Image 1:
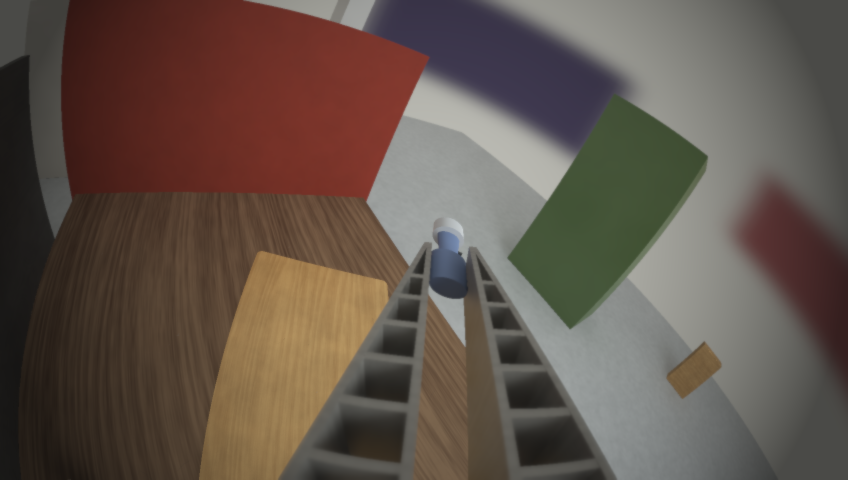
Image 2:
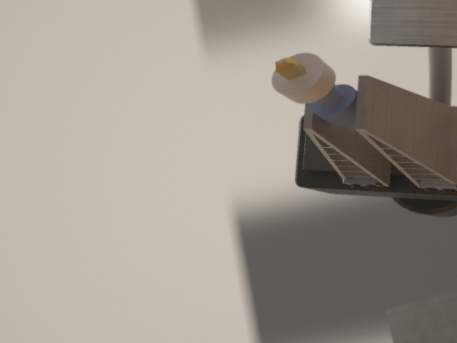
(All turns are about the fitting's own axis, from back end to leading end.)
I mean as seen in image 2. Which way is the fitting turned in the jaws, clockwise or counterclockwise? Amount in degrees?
20 deg counterclockwise

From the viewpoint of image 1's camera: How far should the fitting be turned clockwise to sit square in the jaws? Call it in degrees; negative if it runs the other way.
-20

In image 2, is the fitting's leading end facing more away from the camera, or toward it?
Toward
